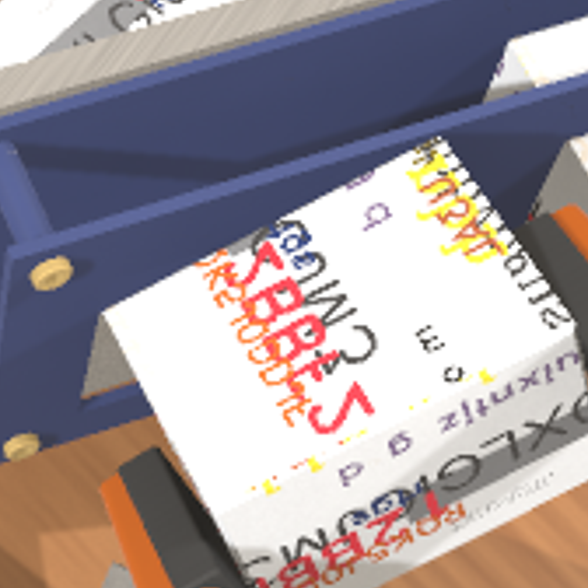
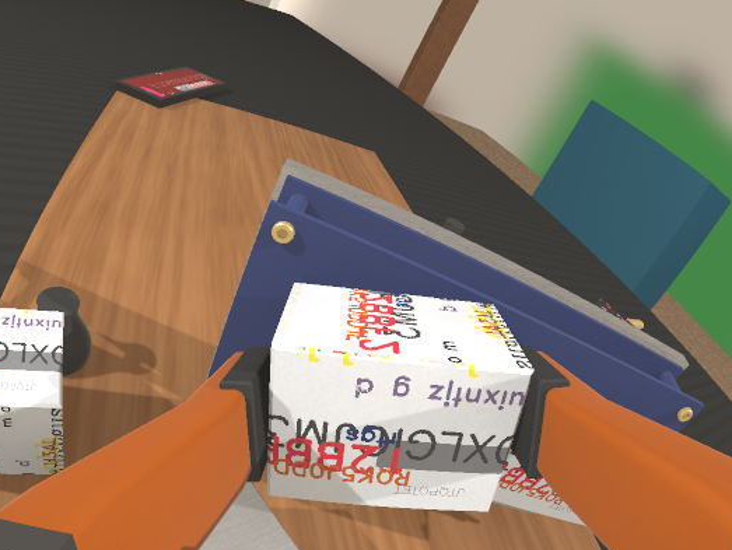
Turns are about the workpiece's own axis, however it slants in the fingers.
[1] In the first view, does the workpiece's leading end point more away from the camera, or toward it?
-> Away
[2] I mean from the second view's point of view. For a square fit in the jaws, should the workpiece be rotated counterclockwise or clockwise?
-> Counterclockwise
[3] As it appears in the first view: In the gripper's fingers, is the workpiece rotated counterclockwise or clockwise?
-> Clockwise
